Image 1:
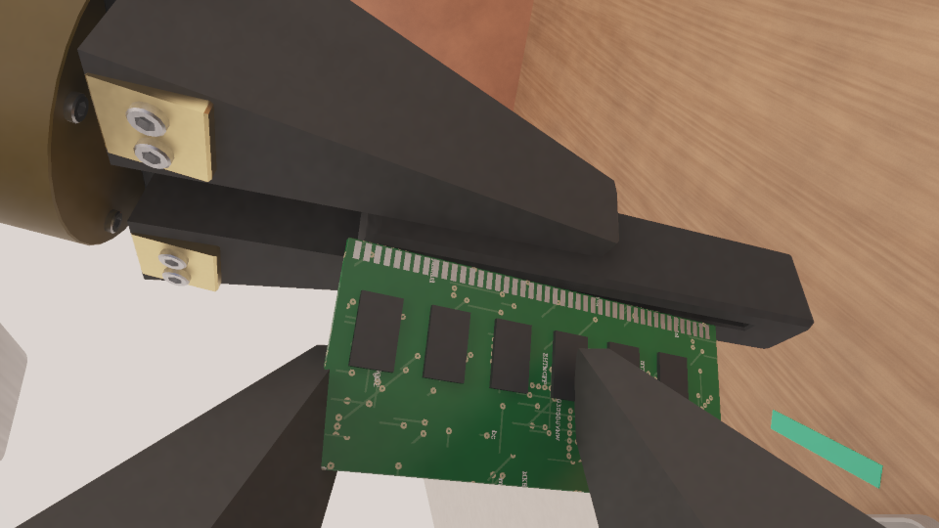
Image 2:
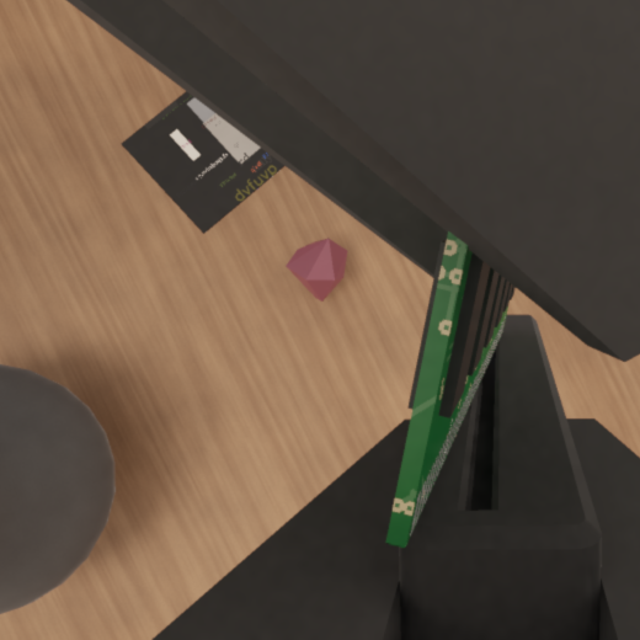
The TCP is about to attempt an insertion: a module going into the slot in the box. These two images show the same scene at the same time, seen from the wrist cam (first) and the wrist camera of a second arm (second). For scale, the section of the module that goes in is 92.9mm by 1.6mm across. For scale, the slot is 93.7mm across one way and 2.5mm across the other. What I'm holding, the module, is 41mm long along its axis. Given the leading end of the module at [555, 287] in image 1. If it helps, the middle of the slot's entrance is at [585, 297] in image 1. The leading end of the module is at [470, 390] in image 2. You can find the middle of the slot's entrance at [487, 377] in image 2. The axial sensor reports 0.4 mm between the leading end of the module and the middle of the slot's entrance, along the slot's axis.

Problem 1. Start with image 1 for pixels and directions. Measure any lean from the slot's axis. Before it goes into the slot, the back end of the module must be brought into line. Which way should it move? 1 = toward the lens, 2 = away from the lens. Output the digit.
1

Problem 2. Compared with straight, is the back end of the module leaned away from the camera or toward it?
Away from the camera

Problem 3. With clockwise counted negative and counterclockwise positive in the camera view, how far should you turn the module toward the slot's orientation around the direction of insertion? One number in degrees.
+5°

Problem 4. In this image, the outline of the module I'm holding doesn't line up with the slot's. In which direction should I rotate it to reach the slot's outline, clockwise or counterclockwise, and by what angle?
Counterclockwise, 5°.

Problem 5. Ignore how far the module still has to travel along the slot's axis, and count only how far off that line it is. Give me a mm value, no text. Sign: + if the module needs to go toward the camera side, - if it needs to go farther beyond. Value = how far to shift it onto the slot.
-7

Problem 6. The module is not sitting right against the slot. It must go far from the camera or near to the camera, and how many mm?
Far from the camera, by 7 mm.

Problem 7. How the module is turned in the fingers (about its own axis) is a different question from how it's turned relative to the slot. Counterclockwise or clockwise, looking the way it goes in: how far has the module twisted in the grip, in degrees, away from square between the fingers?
clockwise, 24 degrees

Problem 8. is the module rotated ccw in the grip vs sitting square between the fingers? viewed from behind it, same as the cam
no
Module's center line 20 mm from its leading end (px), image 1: [551, 379]
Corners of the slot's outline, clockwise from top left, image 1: [393, 258], [747, 324], [739, 328], [390, 264]
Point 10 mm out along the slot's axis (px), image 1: [590, 337]
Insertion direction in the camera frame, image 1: [0.01, -0.86, 0.52]
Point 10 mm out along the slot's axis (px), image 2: [487, 315]
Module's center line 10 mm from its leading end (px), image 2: [484, 324]
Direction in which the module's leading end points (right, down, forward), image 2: [-0.21, 0.96, 0.16]
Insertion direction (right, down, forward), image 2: [0.00, 0.99, 0.15]
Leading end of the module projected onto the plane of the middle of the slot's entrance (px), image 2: [470, 393]
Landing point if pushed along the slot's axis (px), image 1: [555, 286]

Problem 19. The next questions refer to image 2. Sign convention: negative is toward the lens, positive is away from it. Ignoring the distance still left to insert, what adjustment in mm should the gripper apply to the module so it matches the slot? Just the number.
9

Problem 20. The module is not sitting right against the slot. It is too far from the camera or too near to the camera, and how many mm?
Too near to the camera, by 9 mm.
